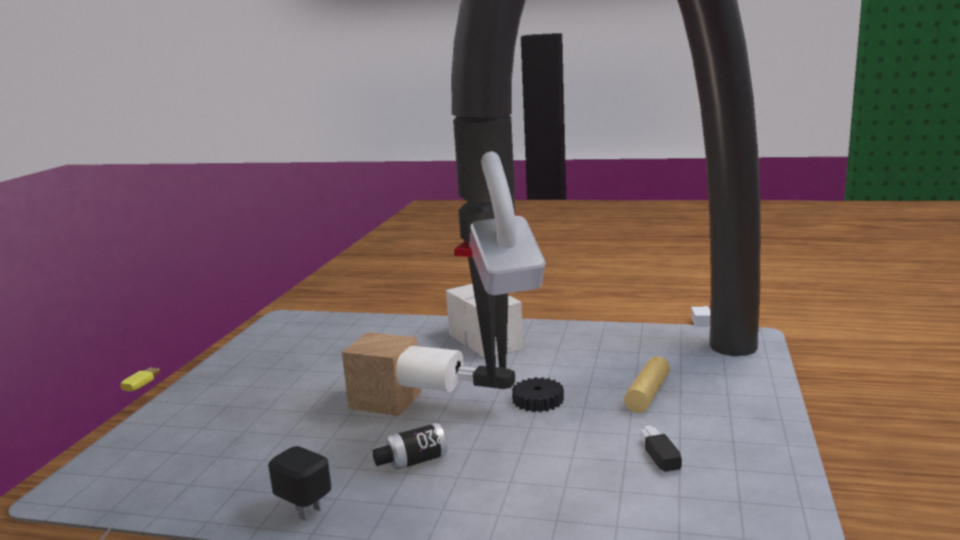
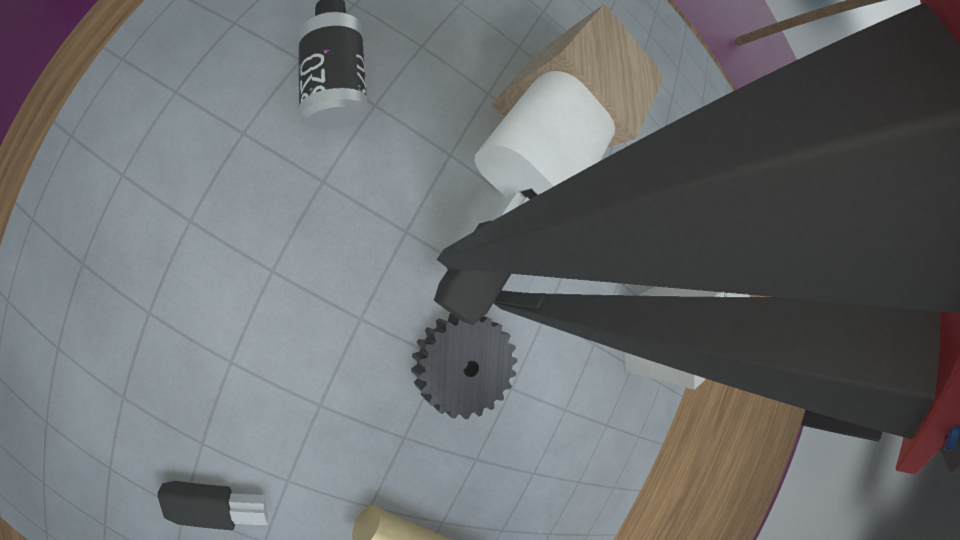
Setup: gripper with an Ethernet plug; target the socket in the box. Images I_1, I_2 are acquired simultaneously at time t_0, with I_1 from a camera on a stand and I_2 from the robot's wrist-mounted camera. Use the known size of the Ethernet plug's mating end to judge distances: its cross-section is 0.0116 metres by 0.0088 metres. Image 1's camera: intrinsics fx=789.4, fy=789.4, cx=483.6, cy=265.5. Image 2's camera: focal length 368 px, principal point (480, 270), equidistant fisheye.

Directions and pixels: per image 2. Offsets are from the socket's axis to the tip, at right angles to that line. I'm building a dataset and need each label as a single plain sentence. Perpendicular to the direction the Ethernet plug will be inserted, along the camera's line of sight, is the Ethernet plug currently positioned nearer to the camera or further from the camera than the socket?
It is positioned further from the camera.
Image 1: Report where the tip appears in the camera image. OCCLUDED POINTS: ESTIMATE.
(459, 373)
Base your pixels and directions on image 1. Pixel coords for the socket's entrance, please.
(458, 367)
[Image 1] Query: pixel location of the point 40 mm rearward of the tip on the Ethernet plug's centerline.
(504, 378)
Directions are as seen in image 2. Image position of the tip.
(523, 203)
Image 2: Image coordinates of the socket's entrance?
(537, 201)
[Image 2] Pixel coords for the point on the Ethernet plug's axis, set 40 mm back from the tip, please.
(464, 294)
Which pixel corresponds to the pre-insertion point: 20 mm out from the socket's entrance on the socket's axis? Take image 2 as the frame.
(509, 245)
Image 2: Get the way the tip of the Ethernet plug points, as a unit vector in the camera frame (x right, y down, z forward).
[0.53, -0.81, 0.26]
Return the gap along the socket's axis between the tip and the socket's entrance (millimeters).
2.0 mm
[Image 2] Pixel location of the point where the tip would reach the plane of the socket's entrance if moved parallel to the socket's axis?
(526, 199)
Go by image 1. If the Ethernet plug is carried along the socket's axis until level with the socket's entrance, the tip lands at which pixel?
(457, 373)
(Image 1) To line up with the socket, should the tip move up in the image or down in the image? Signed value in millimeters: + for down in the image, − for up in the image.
-5.1
